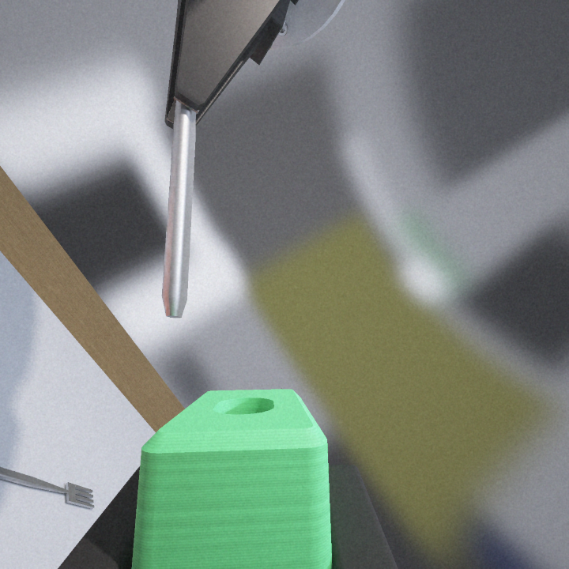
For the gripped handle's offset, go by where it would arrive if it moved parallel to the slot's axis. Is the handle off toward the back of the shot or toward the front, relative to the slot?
Toward the back
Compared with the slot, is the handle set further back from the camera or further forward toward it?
Further back
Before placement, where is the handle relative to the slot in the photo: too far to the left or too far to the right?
It's too far to the left.
